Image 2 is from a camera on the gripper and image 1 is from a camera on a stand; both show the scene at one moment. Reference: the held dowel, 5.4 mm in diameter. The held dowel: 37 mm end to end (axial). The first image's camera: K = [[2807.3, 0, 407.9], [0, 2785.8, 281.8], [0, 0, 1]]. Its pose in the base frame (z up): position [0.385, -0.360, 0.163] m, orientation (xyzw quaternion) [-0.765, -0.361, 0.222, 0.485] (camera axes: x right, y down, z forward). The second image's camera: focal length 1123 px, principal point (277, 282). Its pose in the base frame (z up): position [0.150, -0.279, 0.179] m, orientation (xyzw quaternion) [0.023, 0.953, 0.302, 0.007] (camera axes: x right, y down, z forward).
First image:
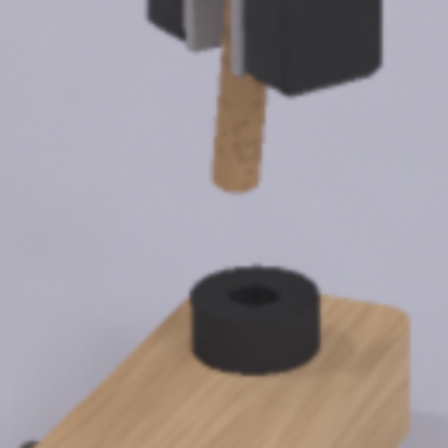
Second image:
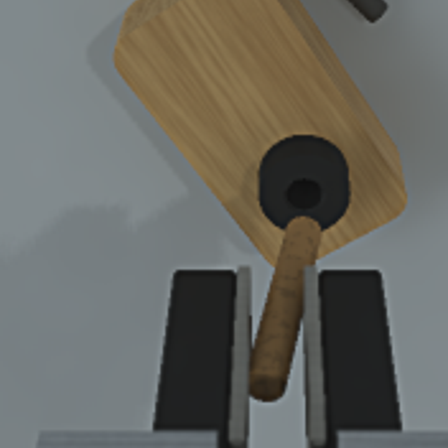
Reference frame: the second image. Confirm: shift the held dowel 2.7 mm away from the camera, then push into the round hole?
Not yet. Swing the held dowel's rear end 9° right, pivoting on its tip. Then make that move, and push it straight in.
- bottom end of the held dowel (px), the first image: (234, 183)
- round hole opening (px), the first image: (254, 293)
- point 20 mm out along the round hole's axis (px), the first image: (252, 134)
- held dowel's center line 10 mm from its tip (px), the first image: (241, 106)
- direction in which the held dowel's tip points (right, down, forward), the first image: [-0.11, 0.84, 0.54]
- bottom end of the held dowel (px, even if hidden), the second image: (304, 230)
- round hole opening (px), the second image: (304, 195)
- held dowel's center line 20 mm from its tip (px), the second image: (284, 309)
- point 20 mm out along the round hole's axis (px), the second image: (307, 265)
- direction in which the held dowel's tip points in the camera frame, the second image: [0.16, -0.57, 0.81]
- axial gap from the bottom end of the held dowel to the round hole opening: 14.8 mm
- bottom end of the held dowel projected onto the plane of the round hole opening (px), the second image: (302, 181)
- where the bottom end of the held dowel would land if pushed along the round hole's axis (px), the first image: (237, 300)
